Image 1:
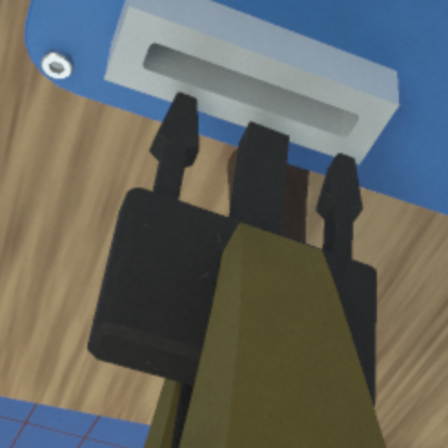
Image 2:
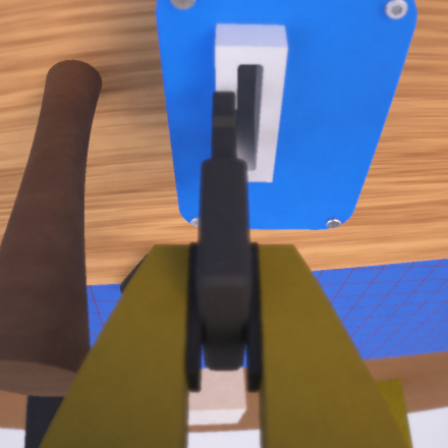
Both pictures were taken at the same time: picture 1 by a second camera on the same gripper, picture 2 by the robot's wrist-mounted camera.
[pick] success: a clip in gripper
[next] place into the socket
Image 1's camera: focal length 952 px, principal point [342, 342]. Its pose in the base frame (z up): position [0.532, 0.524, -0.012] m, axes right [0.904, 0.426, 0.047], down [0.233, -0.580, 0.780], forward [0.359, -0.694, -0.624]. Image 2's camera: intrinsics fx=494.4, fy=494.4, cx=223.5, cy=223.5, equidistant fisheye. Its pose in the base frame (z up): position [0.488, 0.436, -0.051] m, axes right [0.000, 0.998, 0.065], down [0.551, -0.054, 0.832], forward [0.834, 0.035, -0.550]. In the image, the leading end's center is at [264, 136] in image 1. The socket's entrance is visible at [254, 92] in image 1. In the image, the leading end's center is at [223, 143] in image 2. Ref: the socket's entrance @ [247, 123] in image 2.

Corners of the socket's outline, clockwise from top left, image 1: [151, 41], [361, 115], [346, 138], [141, 67]
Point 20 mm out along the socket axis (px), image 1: [248, 196]
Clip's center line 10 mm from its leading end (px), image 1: [258, 184]
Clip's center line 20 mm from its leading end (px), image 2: [223, 218]
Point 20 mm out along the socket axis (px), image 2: [249, 200]
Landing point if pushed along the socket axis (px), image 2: [224, 134]
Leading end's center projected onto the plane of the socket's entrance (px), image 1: [265, 124]

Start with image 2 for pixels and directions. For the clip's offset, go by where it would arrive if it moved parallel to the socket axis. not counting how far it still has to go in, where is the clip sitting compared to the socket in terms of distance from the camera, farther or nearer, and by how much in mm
farther, 3 mm

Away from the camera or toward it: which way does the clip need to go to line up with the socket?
toward

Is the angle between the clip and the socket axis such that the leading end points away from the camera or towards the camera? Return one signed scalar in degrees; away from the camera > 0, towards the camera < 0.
3

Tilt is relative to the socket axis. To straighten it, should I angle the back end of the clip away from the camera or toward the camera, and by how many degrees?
Away from the camera, 3 degrees

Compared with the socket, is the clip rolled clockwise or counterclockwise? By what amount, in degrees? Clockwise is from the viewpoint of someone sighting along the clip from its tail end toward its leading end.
0°

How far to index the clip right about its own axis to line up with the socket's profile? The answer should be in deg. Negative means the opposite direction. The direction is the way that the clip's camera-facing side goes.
0

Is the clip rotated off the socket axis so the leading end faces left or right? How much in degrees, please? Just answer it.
1° left
